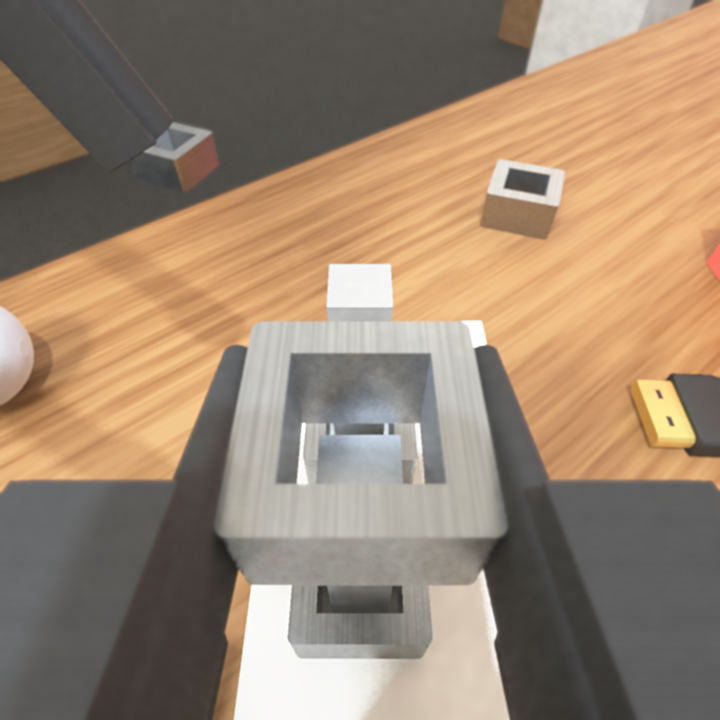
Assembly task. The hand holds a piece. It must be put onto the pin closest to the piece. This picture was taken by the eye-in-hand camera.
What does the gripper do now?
It's lined up and straight, so guide it straight on.
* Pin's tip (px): (359, 472)
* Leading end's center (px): (360, 477)
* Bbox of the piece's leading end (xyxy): [243, 393, 478, 586]
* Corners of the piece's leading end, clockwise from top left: (270, 393), (451, 393), (478, 586), (243, 586)
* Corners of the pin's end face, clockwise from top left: (319, 434), (400, 434), (404, 513), (314, 513)
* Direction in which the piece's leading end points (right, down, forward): [0.00, 0.64, 0.77]
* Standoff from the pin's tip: 1.5 mm
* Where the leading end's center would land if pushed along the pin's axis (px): (360, 481)
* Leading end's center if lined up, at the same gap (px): (359, 467)
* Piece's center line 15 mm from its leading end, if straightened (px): (360, 421)
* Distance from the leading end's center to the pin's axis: 1.6 mm
